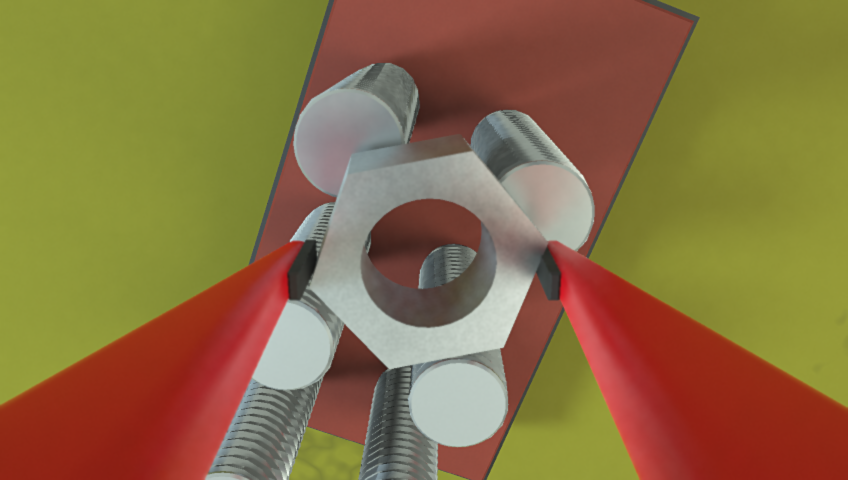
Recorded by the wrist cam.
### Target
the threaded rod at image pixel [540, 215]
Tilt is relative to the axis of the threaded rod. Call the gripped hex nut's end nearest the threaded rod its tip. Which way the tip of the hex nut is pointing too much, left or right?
It points too much to the left.
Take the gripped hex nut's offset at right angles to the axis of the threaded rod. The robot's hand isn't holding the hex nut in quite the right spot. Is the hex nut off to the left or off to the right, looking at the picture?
It's off to the left.
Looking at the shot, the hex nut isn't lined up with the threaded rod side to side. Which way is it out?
Left
